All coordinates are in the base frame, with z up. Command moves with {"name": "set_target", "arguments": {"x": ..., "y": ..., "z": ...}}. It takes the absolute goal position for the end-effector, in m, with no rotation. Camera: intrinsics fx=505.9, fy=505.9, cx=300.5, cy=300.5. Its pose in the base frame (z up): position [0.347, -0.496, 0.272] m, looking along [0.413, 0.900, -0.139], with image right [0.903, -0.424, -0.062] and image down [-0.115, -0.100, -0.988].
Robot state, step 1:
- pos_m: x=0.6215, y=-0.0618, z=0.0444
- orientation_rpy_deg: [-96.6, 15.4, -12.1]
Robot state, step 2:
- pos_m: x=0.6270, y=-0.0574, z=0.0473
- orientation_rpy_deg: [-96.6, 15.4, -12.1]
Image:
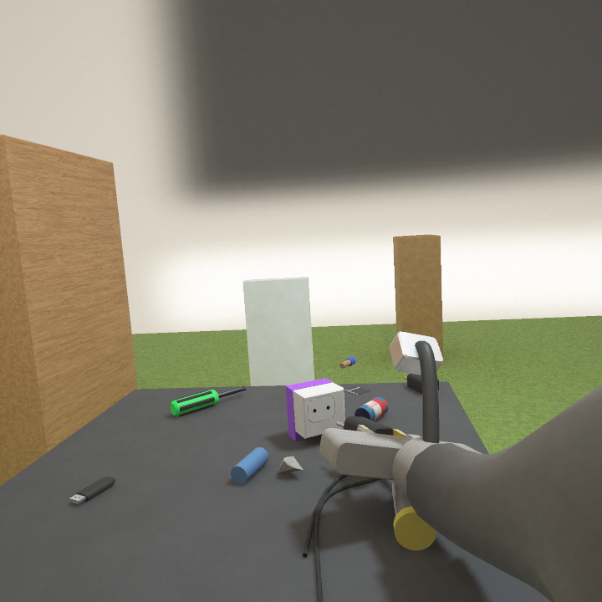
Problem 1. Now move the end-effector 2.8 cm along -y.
{"name": "set_target", "arguments": {"x": 0.6270, "y": -0.0854, "z": 0.0473}}
